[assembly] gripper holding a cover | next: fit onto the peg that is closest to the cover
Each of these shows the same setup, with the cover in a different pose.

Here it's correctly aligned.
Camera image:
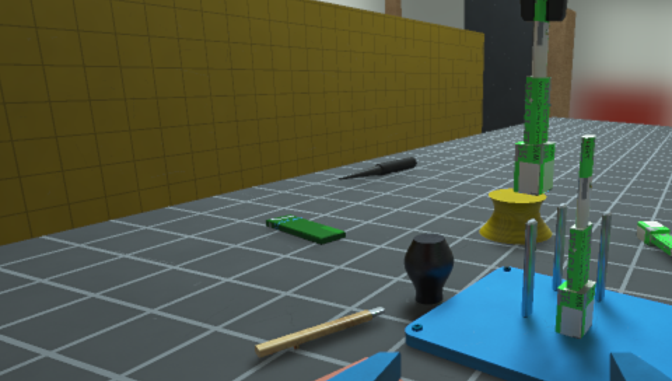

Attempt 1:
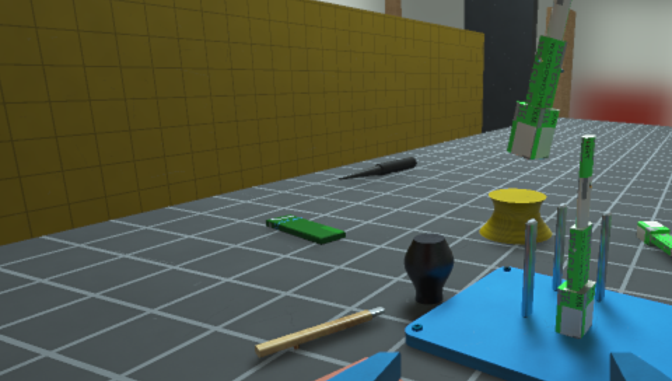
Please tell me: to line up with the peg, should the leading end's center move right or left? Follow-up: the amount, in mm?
Right, 3.1 mm

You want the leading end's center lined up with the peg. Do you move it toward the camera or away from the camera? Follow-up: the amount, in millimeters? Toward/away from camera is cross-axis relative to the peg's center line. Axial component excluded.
Away, 2.2 mm

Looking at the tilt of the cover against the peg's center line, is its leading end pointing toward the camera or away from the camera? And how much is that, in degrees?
Away, 1.8°

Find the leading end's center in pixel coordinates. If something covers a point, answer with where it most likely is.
(527, 155)

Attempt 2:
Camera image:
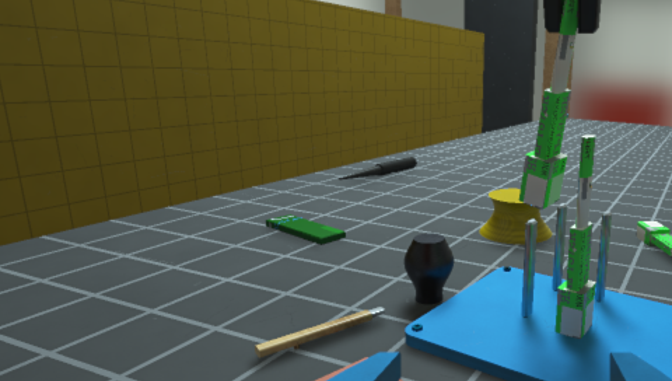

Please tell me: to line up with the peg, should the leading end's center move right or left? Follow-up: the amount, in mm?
Left, 2.7 mm

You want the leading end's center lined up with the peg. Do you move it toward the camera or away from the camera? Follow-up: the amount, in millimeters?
Away, 2.4 mm

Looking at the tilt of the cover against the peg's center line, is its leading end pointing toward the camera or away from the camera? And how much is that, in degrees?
Away, 9.4°

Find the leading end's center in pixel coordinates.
(539, 200)

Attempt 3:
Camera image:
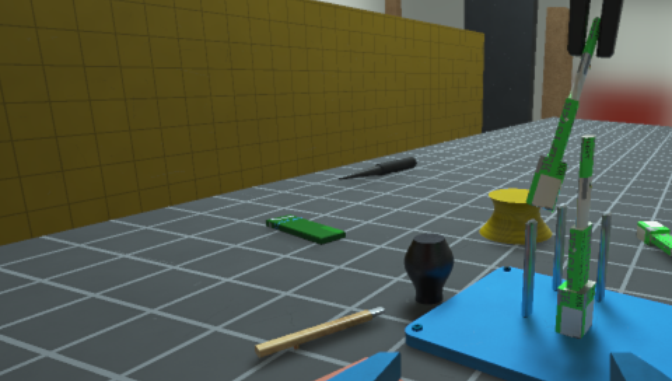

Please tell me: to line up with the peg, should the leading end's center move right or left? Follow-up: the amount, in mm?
Left, 3.2 mm

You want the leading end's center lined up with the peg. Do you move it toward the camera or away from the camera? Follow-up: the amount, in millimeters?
Away, 1.8 mm

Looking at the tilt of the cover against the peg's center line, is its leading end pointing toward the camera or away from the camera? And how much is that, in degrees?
Toward, 16.7°

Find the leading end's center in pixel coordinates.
(539, 207)

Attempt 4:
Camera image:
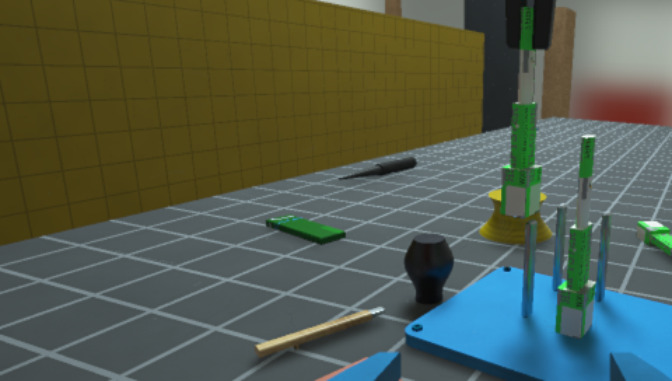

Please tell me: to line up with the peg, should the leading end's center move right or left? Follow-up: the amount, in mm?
Right, 5.1 mm

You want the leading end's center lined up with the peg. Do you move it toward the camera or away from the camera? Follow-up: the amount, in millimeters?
Toward, 2.6 mm

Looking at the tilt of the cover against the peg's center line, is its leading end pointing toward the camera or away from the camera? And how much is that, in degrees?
0.0°

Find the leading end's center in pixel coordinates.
(520, 212)
